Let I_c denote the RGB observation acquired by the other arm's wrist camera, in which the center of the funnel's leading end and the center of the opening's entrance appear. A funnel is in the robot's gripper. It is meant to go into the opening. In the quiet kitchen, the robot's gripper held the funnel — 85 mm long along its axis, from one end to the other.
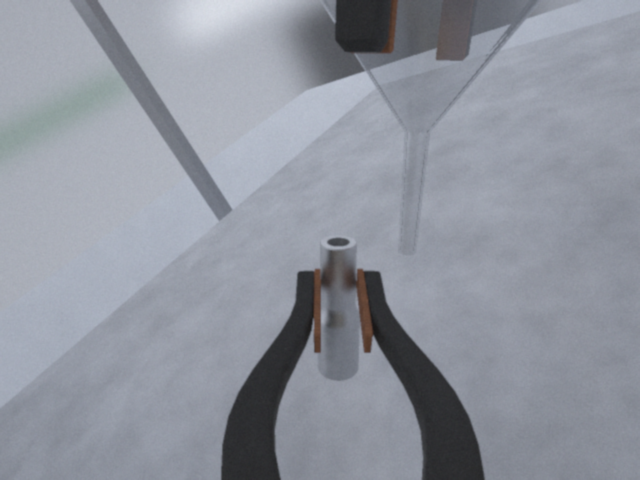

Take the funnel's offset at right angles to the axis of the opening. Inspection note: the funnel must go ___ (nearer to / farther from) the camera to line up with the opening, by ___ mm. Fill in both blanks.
Farther from, 23 mm
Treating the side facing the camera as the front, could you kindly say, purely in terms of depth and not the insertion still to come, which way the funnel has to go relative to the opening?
Toward the back
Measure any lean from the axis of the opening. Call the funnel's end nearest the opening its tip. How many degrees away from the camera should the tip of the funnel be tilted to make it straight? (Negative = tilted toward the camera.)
2.3°
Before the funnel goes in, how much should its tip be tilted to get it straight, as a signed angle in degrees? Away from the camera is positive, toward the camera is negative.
+2.3°
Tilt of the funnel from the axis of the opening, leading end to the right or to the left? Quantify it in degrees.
left, 0.6 deg
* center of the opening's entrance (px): [338, 242]
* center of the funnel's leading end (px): [406, 251]
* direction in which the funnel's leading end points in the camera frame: [0.00, 0.93, 0.36]
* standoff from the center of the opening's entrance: 7 mm
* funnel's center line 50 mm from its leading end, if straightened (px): [420, 81]
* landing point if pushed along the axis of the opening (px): [405, 272]
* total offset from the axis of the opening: 33 mm
